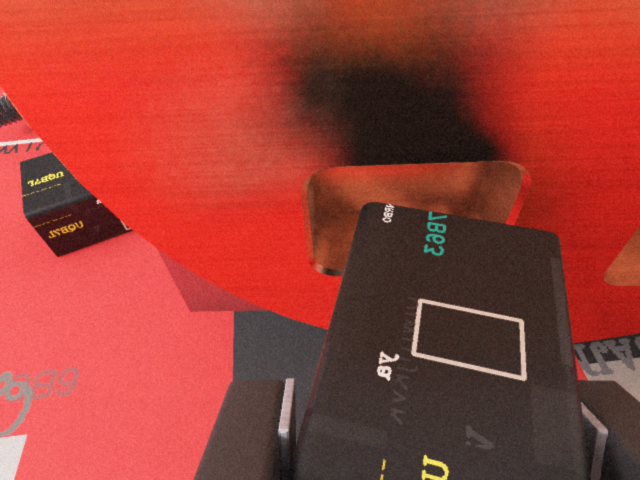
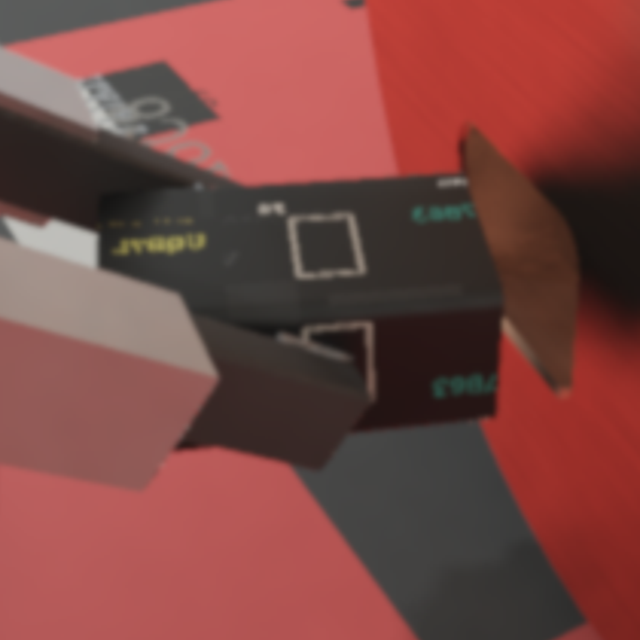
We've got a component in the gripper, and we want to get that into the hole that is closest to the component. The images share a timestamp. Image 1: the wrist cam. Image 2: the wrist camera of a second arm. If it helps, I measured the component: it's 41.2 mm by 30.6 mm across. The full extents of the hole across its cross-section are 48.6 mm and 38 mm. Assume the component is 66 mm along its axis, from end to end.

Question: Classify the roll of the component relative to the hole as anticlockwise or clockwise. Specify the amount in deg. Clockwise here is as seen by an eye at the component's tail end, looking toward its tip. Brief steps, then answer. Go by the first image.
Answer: Across its tip, its midline runs from (357, 245) to (538, 279)
Matched to the hole, that would run from (357, 247) to (539, 277)
So it's rolled about 2° clockwise
Final answer: 2° clockwise
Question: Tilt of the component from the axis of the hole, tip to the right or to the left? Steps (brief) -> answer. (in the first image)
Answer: Tip at (444, 262)
30 mm back along its center line: (433, 383)
If it were straight, that would be at (472, 389)
The difference has a component of 36.8 px to the left
At about 5.46 px/mm, that's 36.8 / 5.46 = 6.7 mm
Its tail end leans asin(6.7 / 30) = 13° that way, so its tip points to the right
Final answer: right
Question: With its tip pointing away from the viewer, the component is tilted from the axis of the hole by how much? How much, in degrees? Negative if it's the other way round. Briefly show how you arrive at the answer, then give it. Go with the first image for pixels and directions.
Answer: If it were straight, the component would be seen about 55° from end-on
It's seen about 50° from end-on
Its tail end leans 55 - 50 = 5° toward the viewer, so its tip points away from the viewer
Final answer: +5
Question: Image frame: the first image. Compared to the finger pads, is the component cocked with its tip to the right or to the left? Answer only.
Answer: right
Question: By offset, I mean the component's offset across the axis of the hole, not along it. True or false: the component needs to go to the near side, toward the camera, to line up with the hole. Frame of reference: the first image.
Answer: True
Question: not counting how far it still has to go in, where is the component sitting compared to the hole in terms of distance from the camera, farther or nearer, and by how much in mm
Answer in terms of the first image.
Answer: farther, 2.1 mm
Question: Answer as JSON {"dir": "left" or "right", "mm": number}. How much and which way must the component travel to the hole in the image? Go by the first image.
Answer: {"dir": "left", "mm": 6.8}
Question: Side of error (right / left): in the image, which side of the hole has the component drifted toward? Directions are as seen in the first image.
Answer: Right
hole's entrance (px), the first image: (408, 227)
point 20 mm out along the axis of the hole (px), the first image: (419, 296)
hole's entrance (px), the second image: (513, 258)
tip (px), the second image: (478, 292)
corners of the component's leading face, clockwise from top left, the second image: (461, 164), (505, 293), (496, 426), (456, 291)
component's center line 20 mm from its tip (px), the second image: (371, 301)
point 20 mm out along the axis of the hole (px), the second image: (417, 283)
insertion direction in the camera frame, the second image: [0.89, -0.26, 0.38]
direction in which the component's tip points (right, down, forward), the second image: [0.97, -0.09, 0.23]
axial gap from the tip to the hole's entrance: 10.6 mm
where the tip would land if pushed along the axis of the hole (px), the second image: (529, 278)
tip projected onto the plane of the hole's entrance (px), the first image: (437, 227)
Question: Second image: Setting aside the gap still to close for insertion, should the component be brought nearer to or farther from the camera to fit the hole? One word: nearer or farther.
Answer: farther
